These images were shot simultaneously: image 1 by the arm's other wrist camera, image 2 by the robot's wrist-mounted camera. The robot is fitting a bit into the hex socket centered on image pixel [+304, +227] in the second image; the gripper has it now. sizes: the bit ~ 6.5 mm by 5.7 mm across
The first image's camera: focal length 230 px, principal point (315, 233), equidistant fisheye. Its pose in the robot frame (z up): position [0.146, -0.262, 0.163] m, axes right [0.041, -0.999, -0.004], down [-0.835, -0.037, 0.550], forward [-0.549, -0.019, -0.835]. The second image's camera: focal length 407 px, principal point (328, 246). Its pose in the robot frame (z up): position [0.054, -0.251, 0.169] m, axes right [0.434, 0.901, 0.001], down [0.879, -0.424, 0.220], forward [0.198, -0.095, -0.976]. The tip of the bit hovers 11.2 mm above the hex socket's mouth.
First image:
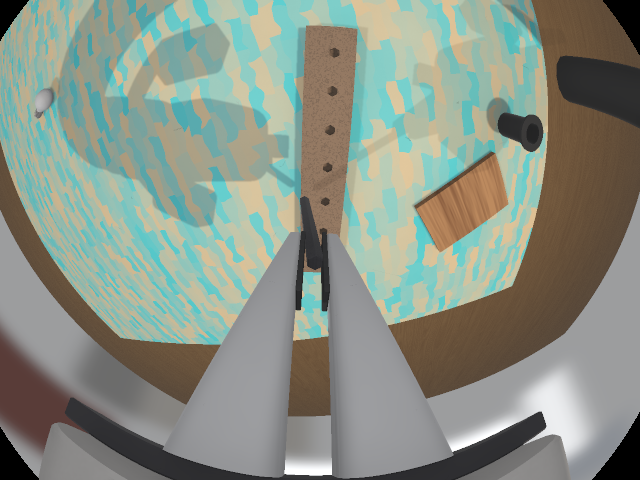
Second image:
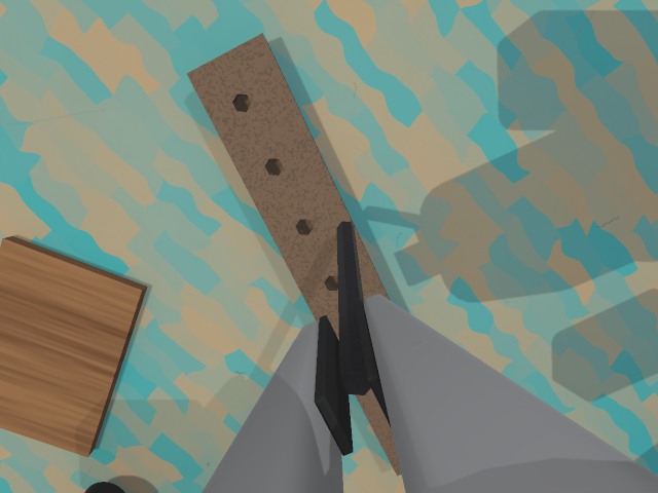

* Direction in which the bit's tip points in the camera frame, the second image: [0.01, -0.40, 0.92]
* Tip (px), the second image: (345, 228)
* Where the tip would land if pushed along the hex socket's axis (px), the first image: (305, 193)
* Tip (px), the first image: (304, 200)

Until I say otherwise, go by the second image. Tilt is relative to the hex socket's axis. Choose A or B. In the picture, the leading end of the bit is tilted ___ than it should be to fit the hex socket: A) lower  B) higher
B

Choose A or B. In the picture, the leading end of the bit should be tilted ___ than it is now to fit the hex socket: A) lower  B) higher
A

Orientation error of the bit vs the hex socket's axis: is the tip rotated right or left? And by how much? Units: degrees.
1° right
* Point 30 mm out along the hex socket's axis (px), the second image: (298, 243)
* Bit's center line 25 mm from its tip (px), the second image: (347, 257)

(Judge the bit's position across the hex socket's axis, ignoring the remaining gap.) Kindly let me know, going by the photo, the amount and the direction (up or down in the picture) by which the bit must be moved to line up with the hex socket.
Down, 1 mm

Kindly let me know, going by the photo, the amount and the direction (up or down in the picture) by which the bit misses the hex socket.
Up, 1 mm

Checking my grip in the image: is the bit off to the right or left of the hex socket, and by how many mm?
Right, 16 mm

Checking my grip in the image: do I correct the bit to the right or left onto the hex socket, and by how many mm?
Left, 16 mm
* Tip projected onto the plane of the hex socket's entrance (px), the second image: (344, 223)
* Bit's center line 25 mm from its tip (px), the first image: (306, 212)
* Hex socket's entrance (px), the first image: (325, 201)

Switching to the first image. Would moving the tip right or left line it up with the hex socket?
Right

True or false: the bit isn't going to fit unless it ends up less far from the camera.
False

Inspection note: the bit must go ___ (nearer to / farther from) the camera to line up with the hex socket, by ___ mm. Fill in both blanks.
Farther from, 6 mm

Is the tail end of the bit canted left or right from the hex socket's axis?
Right

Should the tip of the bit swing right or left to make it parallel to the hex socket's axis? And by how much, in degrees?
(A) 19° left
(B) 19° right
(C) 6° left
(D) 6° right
D
